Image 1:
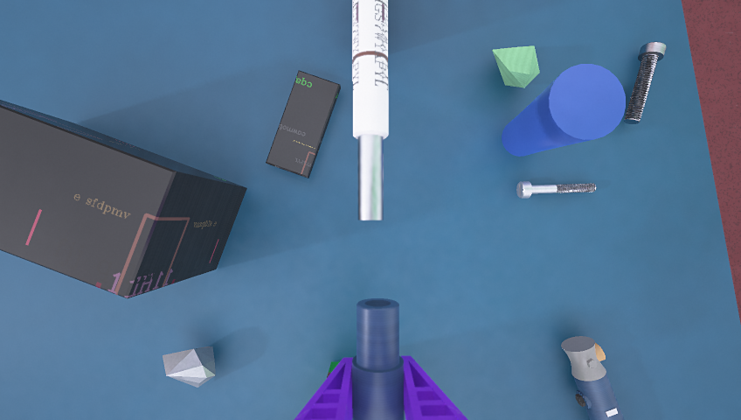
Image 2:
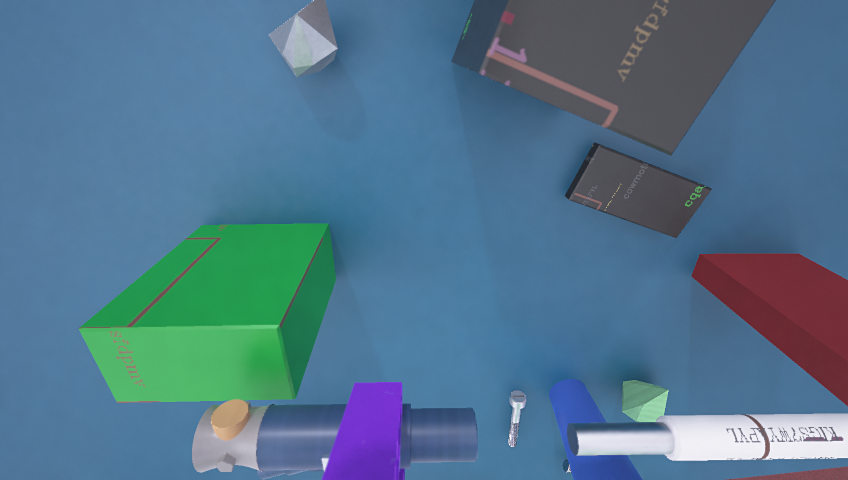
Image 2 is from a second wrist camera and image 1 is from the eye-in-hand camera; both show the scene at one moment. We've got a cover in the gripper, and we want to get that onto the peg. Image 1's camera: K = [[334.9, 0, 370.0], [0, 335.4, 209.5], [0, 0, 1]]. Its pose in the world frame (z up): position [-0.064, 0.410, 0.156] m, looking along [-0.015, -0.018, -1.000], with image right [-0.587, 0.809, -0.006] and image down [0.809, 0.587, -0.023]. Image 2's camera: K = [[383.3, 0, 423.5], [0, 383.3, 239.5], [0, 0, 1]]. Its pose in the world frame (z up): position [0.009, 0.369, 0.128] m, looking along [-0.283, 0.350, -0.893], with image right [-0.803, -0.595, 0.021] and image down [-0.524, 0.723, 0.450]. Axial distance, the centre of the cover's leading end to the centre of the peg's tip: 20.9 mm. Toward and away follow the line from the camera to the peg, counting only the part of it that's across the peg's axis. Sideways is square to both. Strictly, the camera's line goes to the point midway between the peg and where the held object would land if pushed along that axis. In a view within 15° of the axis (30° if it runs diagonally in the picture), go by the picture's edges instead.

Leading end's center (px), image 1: [377, 303]
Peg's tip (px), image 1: [370, 220]
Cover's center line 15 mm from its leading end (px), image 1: [377, 363]
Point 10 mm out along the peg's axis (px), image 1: [370, 261]
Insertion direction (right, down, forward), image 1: [0.00, -1.00, 0.02]
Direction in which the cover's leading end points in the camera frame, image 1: [0.00, -1.00, 0.02]
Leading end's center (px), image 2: [474, 433]
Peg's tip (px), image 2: [572, 439]
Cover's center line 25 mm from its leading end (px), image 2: [362, 435]
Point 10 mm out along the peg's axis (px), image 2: [527, 439]
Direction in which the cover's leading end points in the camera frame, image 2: [1.00, 0.00, 0.02]
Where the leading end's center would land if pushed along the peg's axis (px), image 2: [566, 432]
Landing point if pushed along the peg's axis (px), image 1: [377, 220]

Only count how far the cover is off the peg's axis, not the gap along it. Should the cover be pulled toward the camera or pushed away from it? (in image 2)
pulled

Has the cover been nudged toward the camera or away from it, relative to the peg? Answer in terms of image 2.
Away from it
